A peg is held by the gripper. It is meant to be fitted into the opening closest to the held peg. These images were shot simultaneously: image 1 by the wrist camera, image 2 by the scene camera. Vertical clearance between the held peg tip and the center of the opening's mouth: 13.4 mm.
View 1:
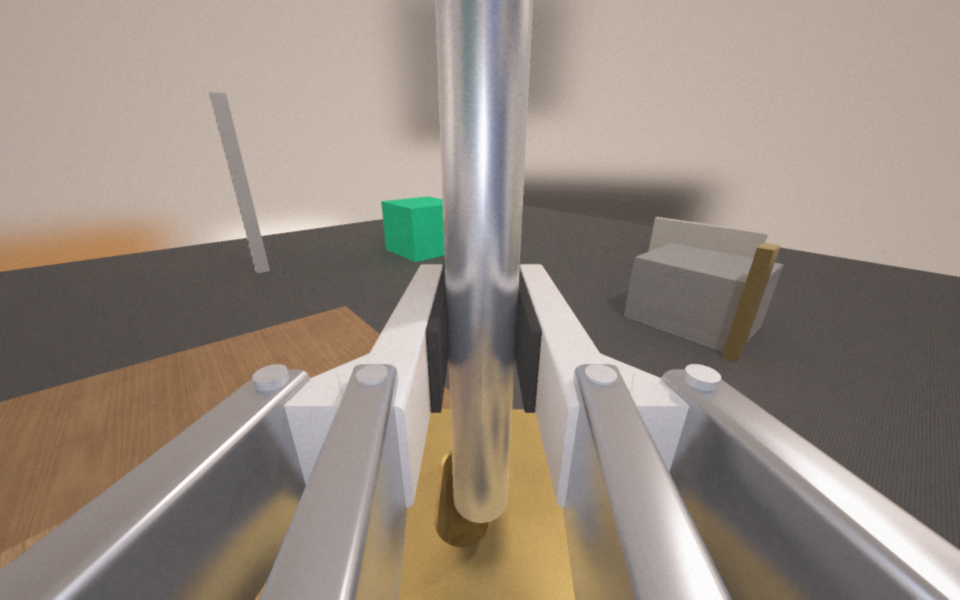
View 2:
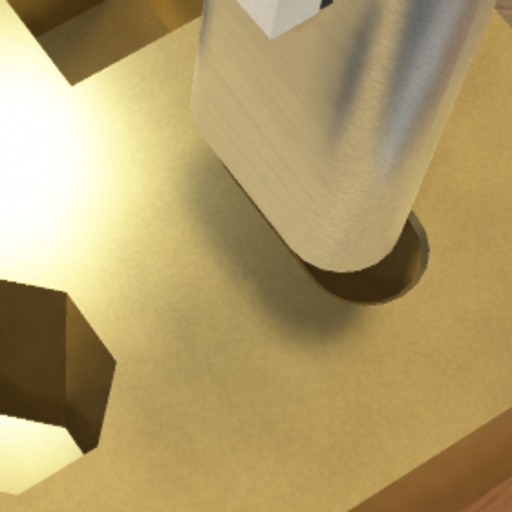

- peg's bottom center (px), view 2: (294, 160)
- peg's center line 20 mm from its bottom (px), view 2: (313, 87)
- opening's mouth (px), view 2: (320, 192)
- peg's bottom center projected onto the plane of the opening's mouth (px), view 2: (283, 203)
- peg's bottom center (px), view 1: (480, 468)

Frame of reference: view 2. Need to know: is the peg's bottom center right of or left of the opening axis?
left

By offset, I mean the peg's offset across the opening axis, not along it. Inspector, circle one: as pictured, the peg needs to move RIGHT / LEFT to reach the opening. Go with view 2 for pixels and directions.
Right

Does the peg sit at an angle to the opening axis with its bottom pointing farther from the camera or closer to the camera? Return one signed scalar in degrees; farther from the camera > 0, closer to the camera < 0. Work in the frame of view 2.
0
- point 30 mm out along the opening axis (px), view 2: (351, 88)
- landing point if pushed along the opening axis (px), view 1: (480, 493)

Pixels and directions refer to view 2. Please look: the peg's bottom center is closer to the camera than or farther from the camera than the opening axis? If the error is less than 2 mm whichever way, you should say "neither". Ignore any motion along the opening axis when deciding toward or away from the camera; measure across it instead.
closer

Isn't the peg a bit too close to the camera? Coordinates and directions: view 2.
Yes
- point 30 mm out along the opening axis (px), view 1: (463, 431)
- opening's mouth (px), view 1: (464, 489)
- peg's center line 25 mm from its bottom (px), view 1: (480, 416)

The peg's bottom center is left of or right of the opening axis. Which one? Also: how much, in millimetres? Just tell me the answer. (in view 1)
6 mm right

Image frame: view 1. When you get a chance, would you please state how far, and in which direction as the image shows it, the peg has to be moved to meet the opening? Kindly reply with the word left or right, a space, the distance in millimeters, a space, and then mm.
left 6 mm
